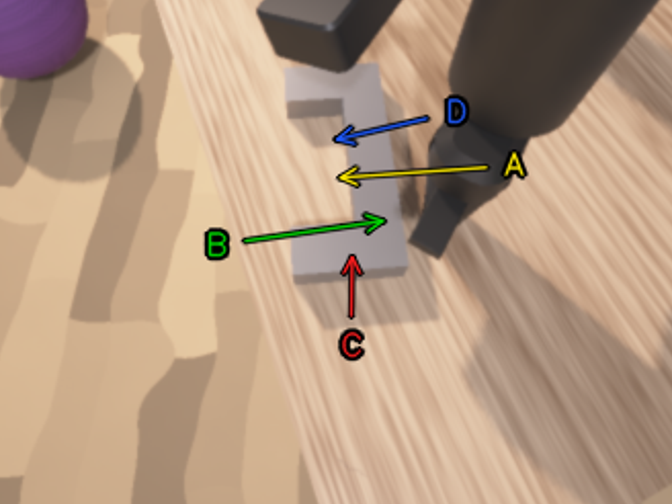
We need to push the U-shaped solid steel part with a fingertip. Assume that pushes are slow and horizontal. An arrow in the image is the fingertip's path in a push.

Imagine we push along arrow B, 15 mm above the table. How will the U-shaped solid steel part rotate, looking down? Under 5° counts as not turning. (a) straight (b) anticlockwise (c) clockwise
b
